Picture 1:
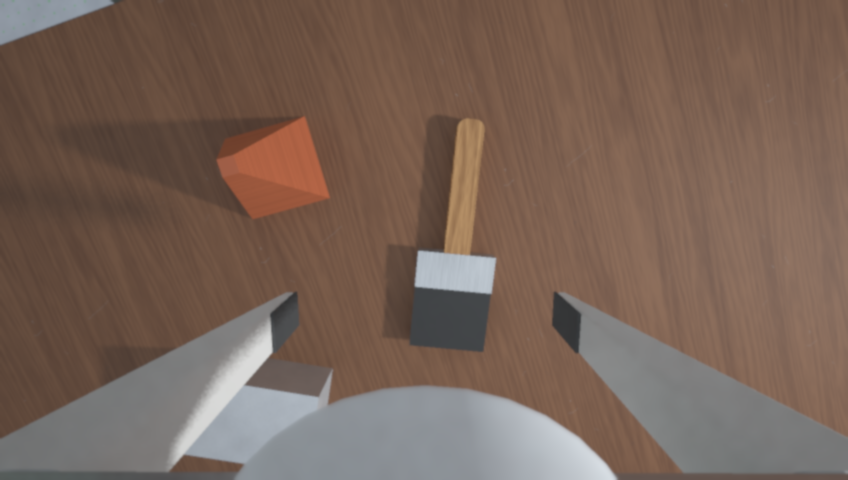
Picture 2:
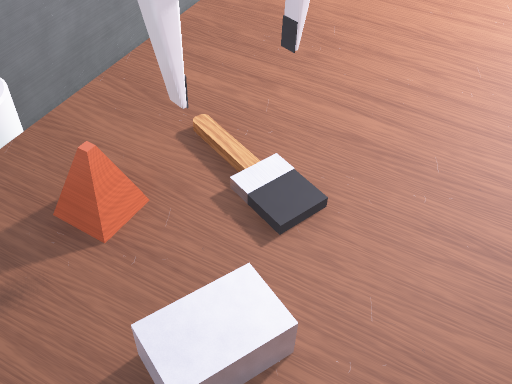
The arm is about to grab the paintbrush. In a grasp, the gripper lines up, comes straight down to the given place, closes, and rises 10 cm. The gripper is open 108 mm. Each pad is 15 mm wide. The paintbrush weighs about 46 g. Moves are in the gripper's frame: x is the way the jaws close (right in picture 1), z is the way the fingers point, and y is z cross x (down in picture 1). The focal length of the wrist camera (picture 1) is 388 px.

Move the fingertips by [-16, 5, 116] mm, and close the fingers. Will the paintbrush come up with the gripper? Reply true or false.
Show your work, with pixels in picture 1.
Open fingertips: [329, 260] and [478, 260]
Their height above the table: 5 mm
Way in: a finger hits the paintbrush at [479, 273].
Answer: false
